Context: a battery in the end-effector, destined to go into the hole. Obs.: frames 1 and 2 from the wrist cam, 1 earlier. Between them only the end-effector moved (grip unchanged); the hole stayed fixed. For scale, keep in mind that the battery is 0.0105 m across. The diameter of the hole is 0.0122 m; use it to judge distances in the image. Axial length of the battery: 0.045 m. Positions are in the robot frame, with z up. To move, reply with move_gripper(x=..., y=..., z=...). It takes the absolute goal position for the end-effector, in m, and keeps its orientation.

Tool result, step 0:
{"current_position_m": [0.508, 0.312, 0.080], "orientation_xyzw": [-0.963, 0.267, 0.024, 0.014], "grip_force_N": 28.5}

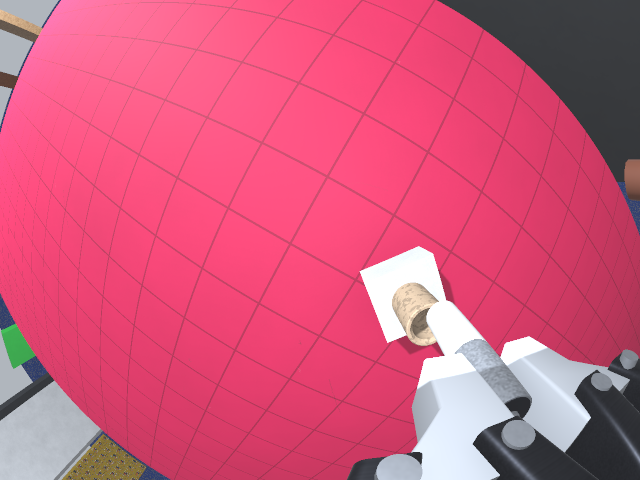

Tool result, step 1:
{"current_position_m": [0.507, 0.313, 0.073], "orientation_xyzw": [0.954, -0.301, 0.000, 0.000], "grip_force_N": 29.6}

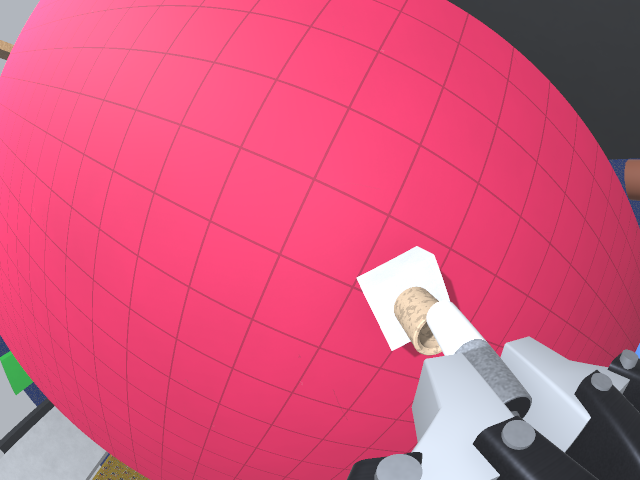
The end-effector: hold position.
move_gripper(x=0.507, y=0.313, z=0.073)

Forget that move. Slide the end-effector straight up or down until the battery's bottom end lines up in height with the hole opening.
move_gripper(x=0.507, y=0.313, z=0.072)

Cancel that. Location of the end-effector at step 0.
[0.508, 0.312, 0.080]

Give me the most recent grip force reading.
29.6 N
